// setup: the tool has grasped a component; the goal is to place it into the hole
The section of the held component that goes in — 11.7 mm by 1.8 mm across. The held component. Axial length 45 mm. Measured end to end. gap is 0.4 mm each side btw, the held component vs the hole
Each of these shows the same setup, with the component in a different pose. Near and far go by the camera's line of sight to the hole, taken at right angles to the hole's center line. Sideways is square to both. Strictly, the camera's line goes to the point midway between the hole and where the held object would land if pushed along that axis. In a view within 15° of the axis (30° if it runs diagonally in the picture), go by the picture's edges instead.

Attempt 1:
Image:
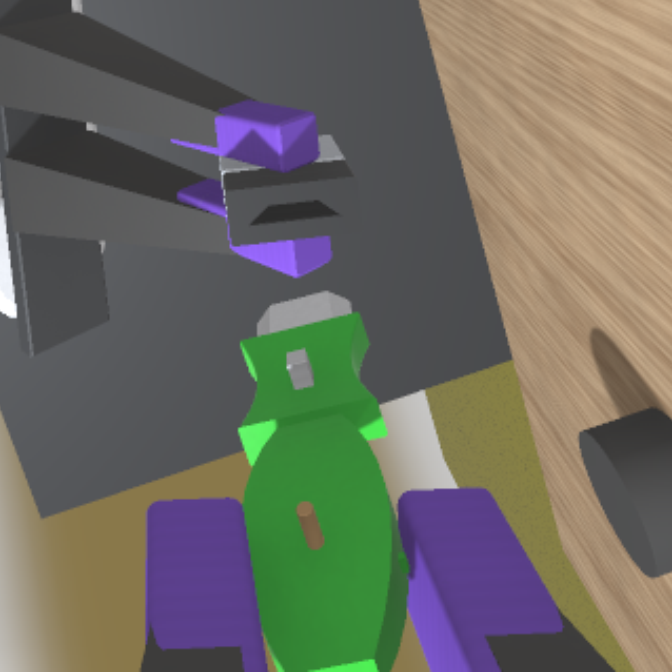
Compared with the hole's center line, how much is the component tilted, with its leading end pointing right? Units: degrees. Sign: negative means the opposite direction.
6.8
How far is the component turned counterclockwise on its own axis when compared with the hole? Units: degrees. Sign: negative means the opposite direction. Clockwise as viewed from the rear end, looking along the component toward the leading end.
11.4
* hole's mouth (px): (294, 211)

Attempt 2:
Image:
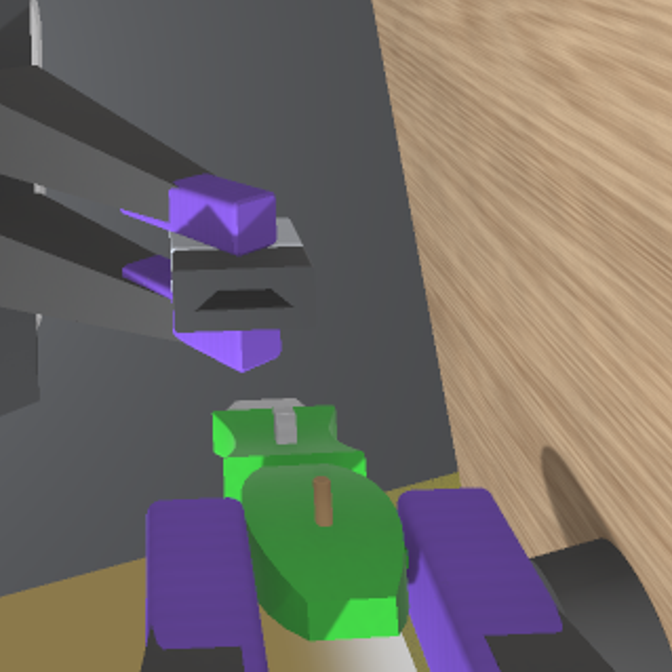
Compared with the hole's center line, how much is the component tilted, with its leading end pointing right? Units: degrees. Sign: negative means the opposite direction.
-3.2
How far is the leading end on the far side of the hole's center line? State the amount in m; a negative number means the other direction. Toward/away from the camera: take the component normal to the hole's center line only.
0.005
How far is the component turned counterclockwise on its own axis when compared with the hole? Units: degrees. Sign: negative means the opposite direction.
0.0
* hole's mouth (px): (244, 299)

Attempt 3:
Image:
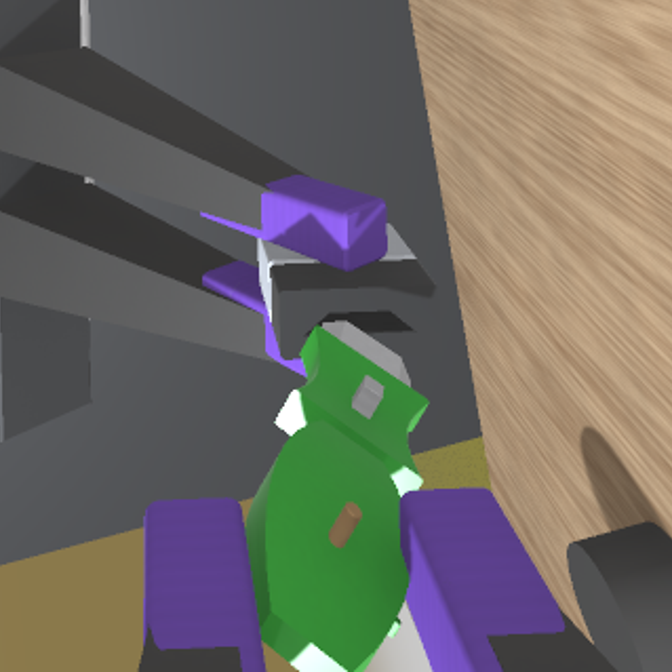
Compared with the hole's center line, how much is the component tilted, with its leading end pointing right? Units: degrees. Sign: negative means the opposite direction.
18.5
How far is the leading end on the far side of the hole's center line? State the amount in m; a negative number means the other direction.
0.000
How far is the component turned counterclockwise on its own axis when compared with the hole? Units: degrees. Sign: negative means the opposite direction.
-29.4
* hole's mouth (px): (360, 322)
